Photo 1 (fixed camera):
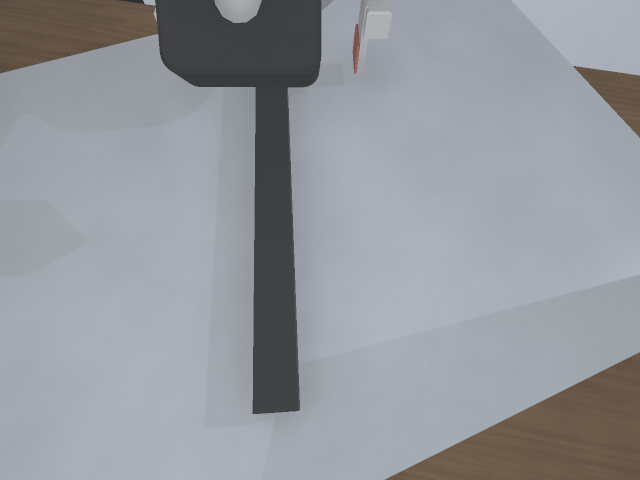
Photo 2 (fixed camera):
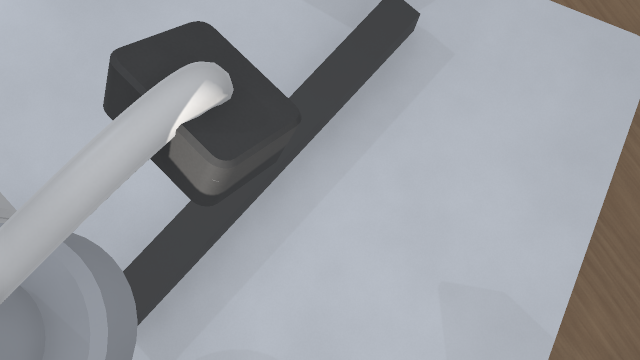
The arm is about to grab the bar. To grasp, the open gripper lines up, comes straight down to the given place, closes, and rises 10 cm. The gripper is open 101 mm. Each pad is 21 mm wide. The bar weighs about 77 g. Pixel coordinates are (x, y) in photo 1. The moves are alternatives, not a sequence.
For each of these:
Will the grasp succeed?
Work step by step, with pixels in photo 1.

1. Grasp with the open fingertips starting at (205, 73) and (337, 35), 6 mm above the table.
Way in: clear.
The fingers overlap it by 14 mm from their tips.
They only catch its edge, so the first finger pushes it aside.
Answer: No.

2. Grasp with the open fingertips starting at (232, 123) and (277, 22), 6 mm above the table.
Way in: clear.
The fingers overlap it by 14 mm from their tips.
They meet a corner or a slope.
That's too steep for friction to hold.
Answer: No.

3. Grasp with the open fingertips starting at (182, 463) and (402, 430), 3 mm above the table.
Way in: clear.
Between the pads: nothing. They close 4 mm to the side of it.
Answer: No.
